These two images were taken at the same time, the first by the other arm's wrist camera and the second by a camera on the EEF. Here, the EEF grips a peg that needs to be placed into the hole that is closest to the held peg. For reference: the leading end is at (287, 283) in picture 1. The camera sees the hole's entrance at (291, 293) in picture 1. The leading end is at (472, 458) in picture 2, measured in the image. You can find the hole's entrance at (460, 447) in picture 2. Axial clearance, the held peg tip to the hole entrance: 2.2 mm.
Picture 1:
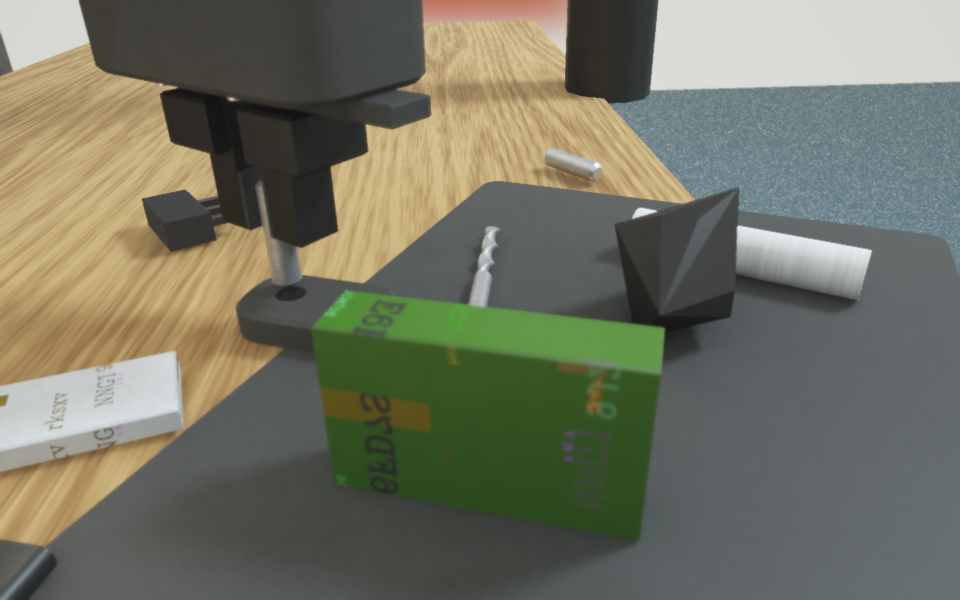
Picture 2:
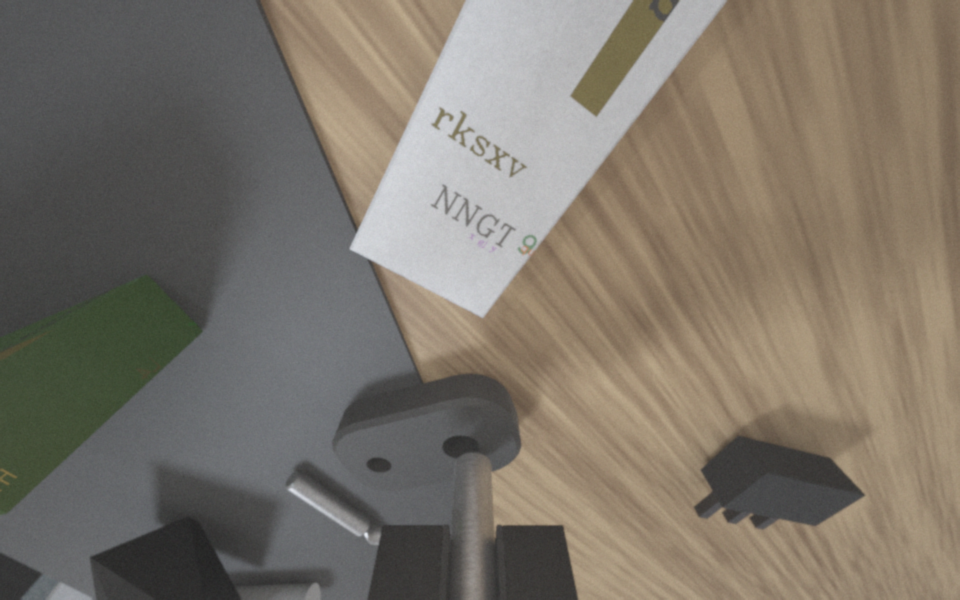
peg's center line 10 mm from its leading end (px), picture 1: (283, 257)
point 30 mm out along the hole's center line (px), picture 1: (277, 211)
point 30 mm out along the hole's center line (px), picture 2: (456, 572)
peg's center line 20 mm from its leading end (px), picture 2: (472, 536)
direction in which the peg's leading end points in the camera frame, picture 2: [0.00, -0.53, 0.85]
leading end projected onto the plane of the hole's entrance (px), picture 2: (472, 451)
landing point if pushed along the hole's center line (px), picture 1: (288, 288)
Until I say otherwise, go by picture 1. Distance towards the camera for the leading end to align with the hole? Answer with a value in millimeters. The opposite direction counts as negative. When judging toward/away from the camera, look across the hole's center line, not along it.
4
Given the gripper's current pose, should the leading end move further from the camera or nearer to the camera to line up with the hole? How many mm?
4 mm nearer
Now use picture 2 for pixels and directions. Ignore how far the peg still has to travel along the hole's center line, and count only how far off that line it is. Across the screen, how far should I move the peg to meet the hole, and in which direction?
3 mm to the left
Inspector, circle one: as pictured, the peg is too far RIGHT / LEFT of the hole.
Right
